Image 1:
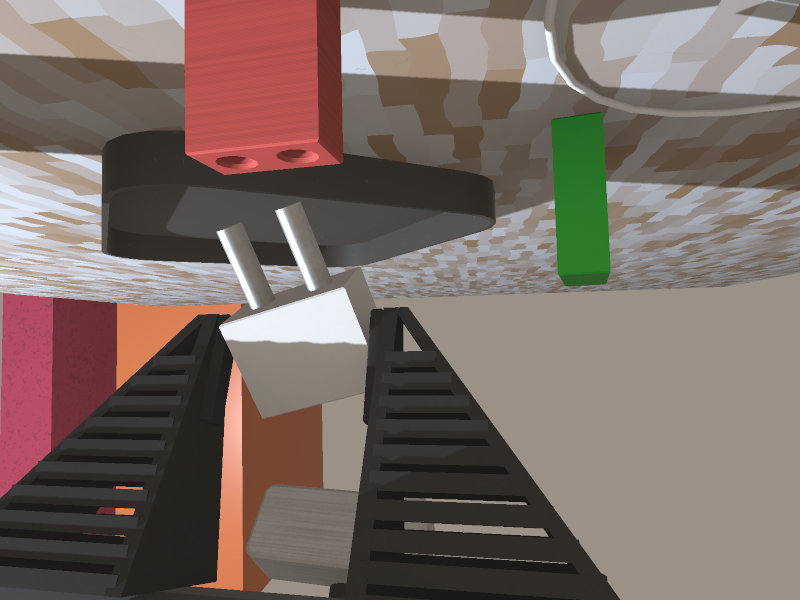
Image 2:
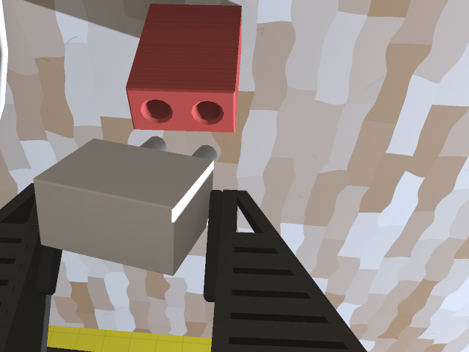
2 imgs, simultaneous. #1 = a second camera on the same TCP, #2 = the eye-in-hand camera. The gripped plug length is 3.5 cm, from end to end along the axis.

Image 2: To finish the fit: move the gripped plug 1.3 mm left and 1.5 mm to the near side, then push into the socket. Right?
Not yet. Swing the gripped plug's rear end 18 deg right and 20 deg to the far side, pivoting on its tip. Then make that move, and guide it straight in.
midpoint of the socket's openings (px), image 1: [266, 159]
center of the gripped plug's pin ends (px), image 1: [257, 216]
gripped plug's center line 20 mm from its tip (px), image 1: [300, 317]
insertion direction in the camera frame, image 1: [-0.03, -1.00, 0.06]
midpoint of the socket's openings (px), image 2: [182, 112]
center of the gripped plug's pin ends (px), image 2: [181, 150]
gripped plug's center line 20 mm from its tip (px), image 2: [142, 188]
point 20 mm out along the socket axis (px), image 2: [171, 175]
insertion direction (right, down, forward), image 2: [0.05, -0.75, 0.66]
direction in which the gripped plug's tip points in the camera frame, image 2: [0.28, -0.40, 0.87]
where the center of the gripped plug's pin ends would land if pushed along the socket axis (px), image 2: [187, 117]
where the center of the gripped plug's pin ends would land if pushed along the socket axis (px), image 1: [257, 157]
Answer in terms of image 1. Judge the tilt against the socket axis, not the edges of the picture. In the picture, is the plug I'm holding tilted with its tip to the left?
Yes
